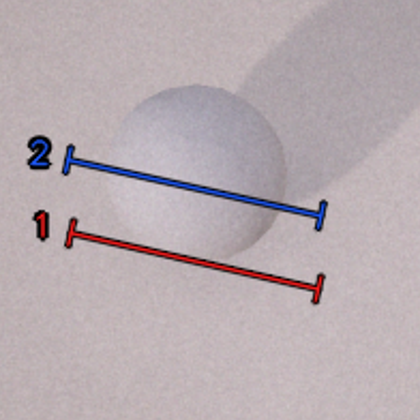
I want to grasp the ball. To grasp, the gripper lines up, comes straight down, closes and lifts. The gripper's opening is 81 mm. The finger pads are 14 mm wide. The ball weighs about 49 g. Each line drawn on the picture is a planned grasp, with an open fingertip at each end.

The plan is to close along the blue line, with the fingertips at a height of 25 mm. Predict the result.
It's held firmly, and lifts cleanly.
